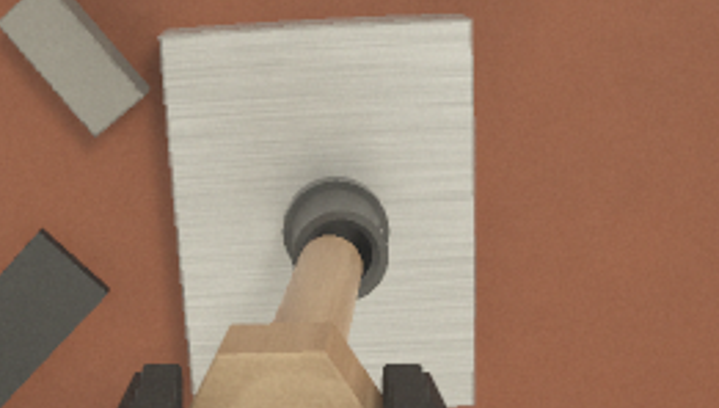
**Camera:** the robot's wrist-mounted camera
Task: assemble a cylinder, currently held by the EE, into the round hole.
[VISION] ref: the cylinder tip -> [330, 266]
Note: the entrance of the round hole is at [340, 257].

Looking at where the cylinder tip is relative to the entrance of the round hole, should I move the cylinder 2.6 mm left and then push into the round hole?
Not yet. That move goes the wrong way. Swing the cylinder's tail end 7.2° right and 2.2° away from the camera, pivoting on its tip. Shift the cylinder 2.6 mm right. Then guide it straight in.
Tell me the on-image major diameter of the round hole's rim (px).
65 px
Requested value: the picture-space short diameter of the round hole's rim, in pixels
61 px
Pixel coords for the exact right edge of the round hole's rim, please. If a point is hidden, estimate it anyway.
[372, 252]
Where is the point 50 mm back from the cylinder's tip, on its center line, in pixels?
[304, 350]
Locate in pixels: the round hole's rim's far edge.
[345, 287]
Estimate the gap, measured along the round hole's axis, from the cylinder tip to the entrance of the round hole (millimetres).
6.9 mm
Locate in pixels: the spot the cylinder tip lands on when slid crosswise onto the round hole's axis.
[342, 266]
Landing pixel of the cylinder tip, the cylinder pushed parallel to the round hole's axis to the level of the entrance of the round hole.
[328, 257]
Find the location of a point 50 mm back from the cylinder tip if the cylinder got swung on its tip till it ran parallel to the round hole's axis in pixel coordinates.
[342, 355]
